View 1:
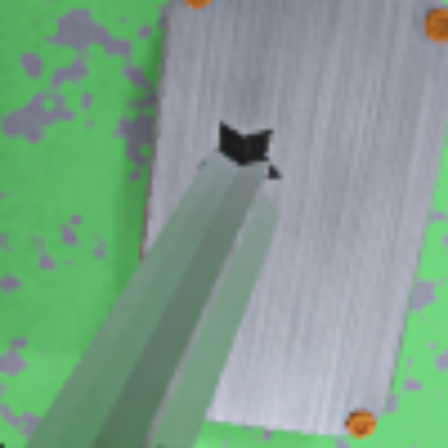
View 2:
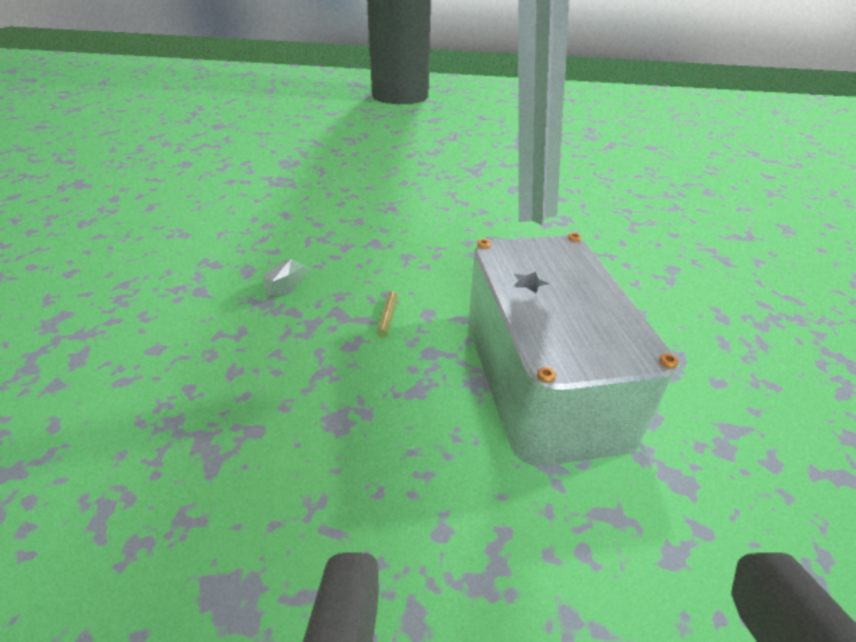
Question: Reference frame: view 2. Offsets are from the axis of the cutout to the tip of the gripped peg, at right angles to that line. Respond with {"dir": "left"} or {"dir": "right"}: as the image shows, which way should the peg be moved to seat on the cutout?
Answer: {"dir": "right"}
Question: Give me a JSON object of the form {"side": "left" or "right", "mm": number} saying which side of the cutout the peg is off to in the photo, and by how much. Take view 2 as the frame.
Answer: {"side": "left", "mm": 2.1}
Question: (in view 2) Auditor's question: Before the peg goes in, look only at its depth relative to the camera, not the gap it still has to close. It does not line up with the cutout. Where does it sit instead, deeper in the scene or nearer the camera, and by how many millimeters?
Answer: Deeper in the scene, 4.0 mm
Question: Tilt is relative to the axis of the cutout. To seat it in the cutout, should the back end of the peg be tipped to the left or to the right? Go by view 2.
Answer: right
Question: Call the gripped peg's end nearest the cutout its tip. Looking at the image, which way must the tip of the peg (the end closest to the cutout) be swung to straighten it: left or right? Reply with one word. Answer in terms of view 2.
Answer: left
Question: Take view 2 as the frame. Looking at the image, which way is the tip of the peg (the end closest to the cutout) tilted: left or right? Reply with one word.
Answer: right
